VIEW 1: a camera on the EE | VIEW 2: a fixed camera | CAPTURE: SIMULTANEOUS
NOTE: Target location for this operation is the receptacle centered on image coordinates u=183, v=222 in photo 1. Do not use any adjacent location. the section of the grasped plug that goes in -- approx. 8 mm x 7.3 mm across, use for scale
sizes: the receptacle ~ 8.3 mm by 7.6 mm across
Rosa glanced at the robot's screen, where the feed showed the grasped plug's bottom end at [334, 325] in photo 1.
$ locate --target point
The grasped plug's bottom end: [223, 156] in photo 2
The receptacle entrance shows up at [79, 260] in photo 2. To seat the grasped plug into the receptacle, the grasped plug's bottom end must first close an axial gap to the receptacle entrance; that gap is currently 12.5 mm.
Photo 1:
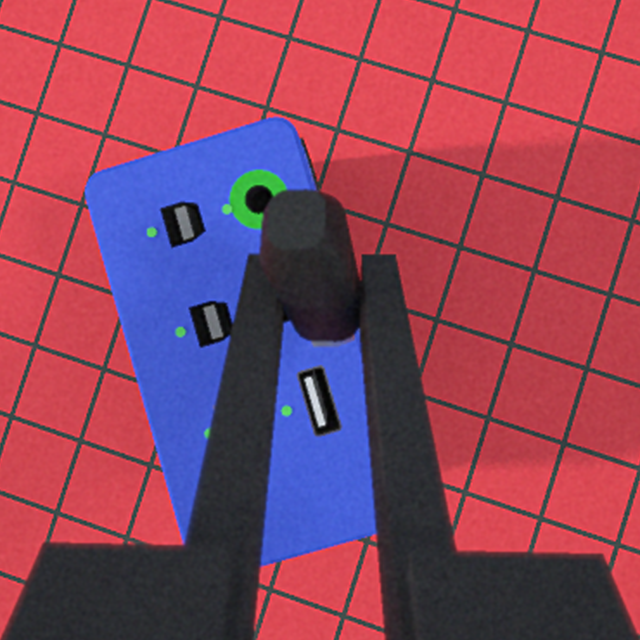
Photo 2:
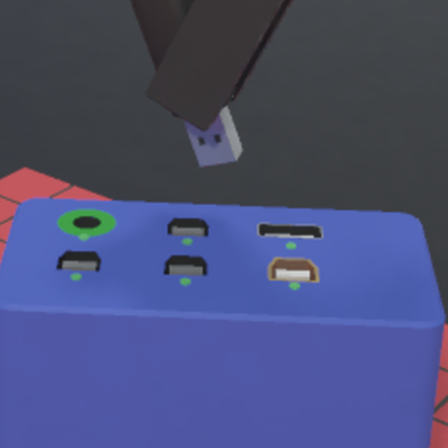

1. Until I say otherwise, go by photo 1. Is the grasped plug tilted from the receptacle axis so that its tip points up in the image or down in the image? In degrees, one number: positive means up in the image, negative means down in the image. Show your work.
Tip at [334, 325]
30 mm back along its center line: [313, 267]
If it were straight, that would be at [330, 339]
The difference has a component of 71.8 px up in the image
At about 6.97 px/mm, that's 71.8 / 6.97 = 10.3 mm
Its back end leans asin(10.3 / 30) = 20° that way, so its tip points down in the image
Answer: -20
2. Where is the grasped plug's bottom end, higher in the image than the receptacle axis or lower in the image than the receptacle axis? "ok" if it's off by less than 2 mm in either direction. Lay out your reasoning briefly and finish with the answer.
Tip at [334, 325], receptacle at [183, 222]
Gap along the axis ≈ 12.5 mm
Pushed straight in, it lands at [335, 320]
Its miss has a component of 98.1 px down in the image
Scale that way ≈ 5.09 px/mm
Offset = 98.1 / 5.09 = 19.3 mm
Answer: lower
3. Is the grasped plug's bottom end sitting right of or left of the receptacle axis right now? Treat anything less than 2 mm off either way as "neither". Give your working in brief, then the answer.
Tip at [334, 325], receptacle at [183, 222]
Gap along the axis ≈ 12.5 mm
Pushed straight in, it lands at [335, 320]
Its miss has a component of 152.3 px right
Scale that way ≈ 5.06 px/mm
Offset = 152.3 / 5.06 = 30.1 mm
Answer: right
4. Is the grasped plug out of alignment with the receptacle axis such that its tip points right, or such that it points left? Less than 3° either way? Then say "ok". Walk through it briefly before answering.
Tip at [334, 325]
30 mm back along its center line: [313, 267]
If it were straight, that would be at [330, 339]
The difference has a component of 17.1 px left
At about 6.95 px/mm, that's 17.1 / 6.95 = 2.5 mm
Its back end leans asin(2.5 / 30) = 5° that way, so its tip points right
Answer: right
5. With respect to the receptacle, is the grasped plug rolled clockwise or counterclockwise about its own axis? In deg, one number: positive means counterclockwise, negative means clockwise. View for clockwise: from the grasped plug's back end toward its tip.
-17
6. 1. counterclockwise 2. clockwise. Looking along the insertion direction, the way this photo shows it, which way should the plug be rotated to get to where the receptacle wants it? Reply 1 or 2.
1
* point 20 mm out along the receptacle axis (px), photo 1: [160, 216]
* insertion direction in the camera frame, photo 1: [0.07, 0.05, 1.00]
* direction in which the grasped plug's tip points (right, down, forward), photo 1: [0.15, 0.39, 0.91]
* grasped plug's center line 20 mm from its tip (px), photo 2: [192, 68]
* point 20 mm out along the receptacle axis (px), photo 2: [79, 166]
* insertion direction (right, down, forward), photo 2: [-0.03, 0.91, 0.40]
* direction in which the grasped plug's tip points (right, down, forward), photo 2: [0.32, 0.88, 0.35]
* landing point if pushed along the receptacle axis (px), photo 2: [221, 211]
